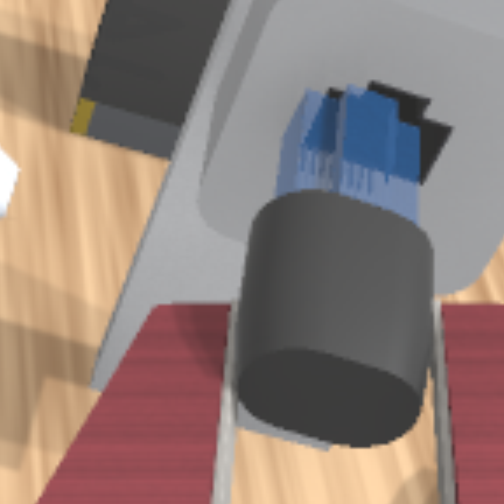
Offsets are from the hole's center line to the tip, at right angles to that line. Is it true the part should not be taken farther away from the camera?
No
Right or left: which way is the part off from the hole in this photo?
It's off to the left.
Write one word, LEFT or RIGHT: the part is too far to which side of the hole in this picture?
LEFT
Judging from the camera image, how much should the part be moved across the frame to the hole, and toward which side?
2.5 mm toward the right
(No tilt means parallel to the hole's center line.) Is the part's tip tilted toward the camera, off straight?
Yes.
